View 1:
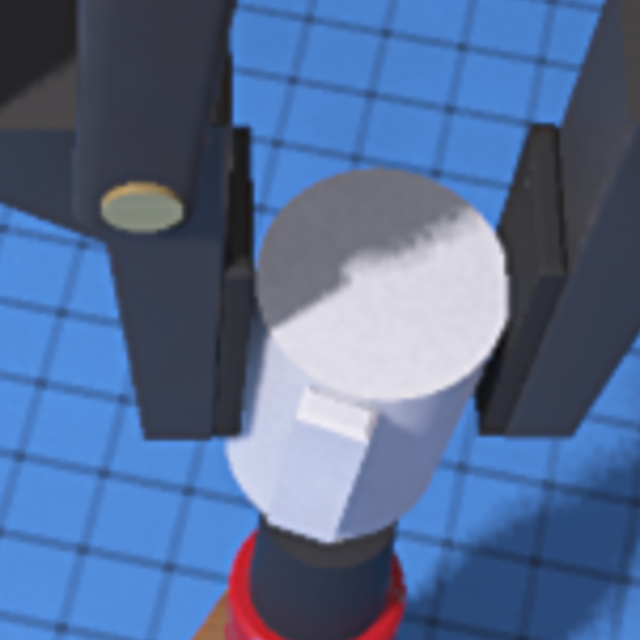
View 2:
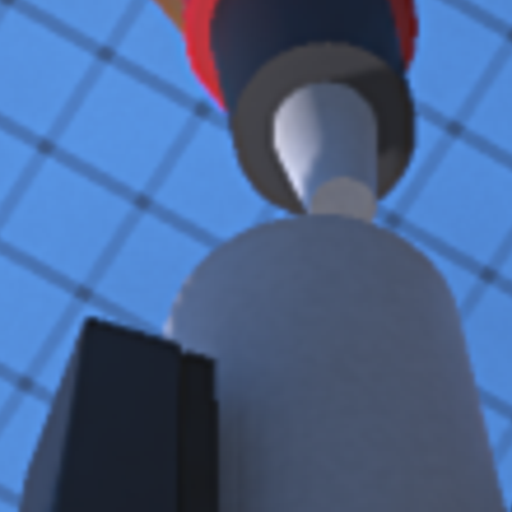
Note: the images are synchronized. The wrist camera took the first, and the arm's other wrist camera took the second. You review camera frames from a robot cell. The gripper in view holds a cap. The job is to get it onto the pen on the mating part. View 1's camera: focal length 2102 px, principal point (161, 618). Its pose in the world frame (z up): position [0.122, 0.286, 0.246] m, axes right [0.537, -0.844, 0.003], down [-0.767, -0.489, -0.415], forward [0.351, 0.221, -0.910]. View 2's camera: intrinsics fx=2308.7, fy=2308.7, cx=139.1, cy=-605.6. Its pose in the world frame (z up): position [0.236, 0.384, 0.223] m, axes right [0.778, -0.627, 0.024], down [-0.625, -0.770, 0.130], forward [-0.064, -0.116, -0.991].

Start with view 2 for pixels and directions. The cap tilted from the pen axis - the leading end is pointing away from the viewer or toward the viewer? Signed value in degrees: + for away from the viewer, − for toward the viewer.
-8
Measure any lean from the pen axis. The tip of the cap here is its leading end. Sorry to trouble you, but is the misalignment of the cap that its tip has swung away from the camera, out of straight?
No
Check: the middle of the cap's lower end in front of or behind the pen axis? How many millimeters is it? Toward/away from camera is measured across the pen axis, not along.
behind, 2.8 mm
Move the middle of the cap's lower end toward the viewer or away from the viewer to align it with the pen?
toward
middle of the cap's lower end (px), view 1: (332, 438)
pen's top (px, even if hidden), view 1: (340, 448)
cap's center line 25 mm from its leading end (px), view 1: (375, 304)
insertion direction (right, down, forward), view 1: [0.00, 0.42, 0.91]
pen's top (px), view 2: (343, 209)
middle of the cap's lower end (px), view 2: (312, 340)
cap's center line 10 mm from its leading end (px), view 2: (329, 461)
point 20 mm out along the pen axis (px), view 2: (384, 387)
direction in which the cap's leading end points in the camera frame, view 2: [-0.02, -0.26, 0.96]
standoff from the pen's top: 9.2 mm
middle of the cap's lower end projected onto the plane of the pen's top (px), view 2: (298, 261)
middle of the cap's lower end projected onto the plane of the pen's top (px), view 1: (323, 491)
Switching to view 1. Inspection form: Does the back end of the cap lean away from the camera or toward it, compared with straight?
The back end leans 7° toward the camera.
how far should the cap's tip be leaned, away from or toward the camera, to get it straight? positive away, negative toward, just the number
-7°
